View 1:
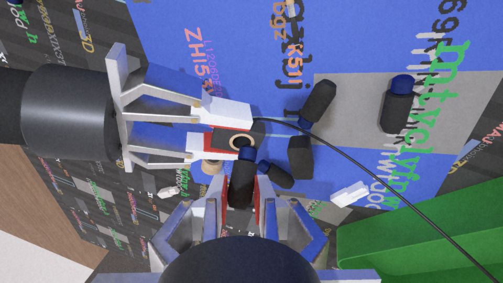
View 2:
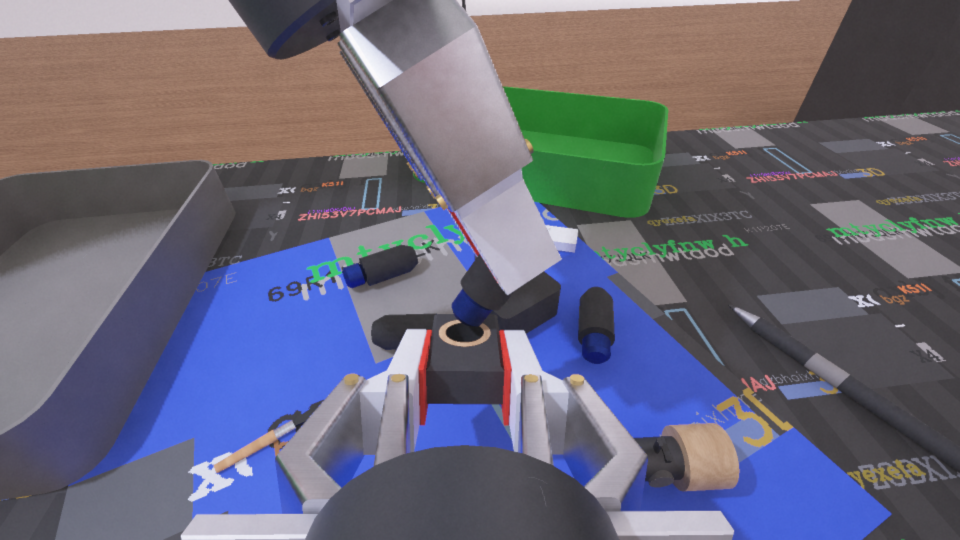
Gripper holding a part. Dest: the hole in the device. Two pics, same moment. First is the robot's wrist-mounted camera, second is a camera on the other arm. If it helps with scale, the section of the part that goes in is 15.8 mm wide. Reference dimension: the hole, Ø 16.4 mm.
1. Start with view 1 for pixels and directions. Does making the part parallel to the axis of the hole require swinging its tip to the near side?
no
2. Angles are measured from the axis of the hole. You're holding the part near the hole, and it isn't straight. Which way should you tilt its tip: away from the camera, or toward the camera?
away
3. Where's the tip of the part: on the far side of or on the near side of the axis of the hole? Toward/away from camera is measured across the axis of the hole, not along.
far side
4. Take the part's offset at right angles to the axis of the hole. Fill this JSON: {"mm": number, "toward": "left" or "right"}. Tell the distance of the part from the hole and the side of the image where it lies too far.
{"mm": 6.2, "toward": "right"}
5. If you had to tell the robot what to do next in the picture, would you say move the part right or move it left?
I'd say move it left.
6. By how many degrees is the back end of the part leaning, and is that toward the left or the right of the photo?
11°, toward the left.
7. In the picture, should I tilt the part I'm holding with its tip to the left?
Yes
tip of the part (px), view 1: [249, 146]
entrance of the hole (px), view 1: [241, 142]
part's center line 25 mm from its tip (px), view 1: [243, 175]
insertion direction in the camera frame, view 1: [-0.02, -0.72, 0.69]
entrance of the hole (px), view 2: [464, 332]
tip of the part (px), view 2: [464, 317]
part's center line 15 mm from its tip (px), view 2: [482, 291]
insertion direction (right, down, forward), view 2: [-0.02, 0.92, 0.38]
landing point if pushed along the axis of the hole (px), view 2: [463, 324]
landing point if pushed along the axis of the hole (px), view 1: [249, 143]
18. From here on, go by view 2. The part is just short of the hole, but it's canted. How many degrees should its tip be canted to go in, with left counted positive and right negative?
-31°
